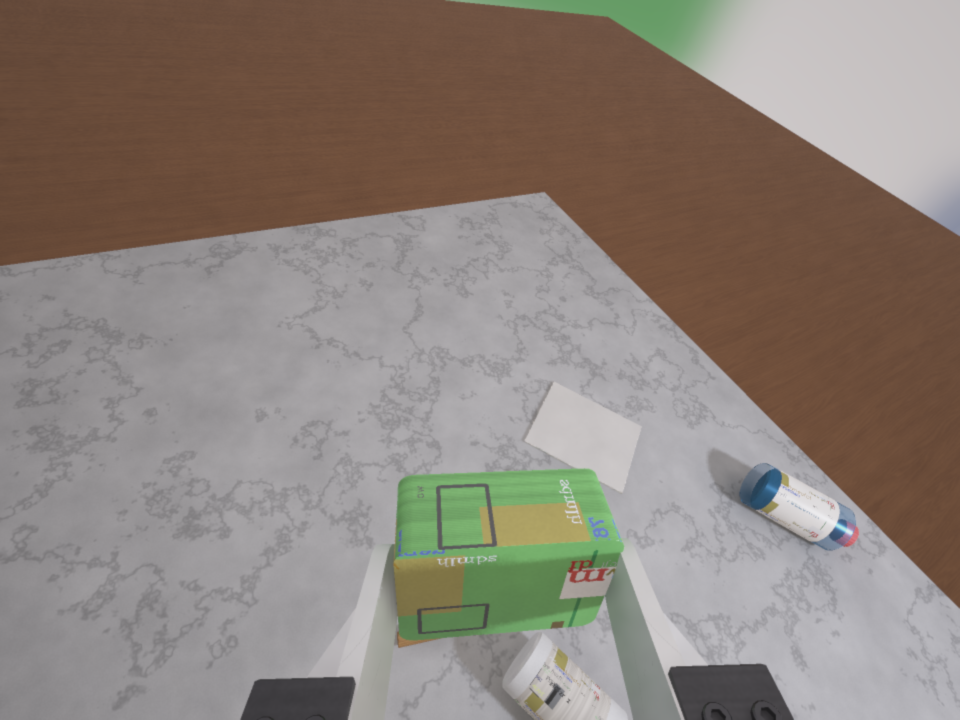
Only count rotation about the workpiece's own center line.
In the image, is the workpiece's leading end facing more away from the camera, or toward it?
away
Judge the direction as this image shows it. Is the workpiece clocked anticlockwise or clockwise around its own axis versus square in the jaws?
clockwise
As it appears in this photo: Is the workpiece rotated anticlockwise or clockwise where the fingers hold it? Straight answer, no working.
clockwise
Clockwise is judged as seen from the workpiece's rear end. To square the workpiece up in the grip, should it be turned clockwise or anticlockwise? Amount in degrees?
4.4° anticlockwise
